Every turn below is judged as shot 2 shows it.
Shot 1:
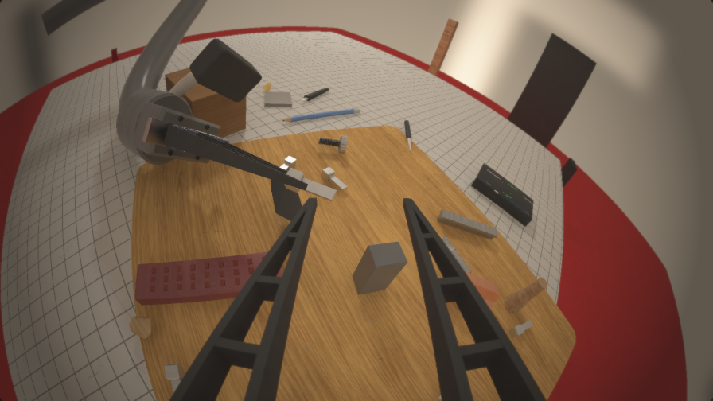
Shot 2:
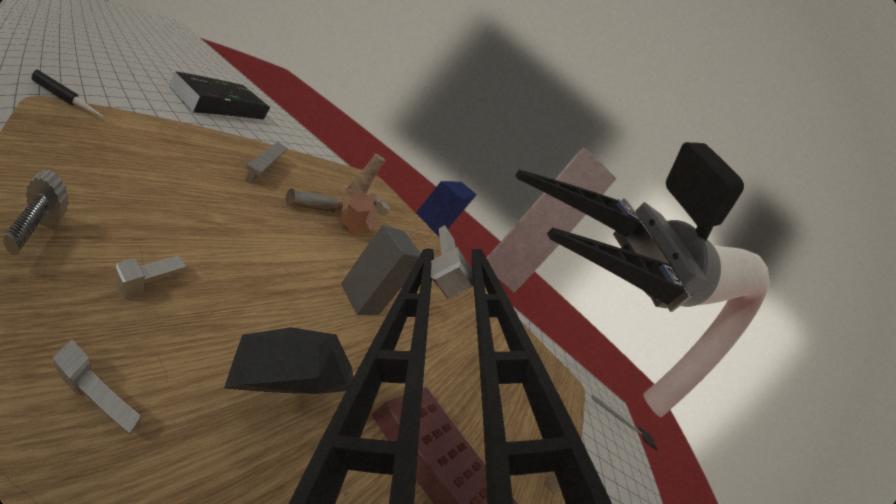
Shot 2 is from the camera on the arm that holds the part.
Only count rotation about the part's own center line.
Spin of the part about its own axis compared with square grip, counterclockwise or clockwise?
counterclockwise
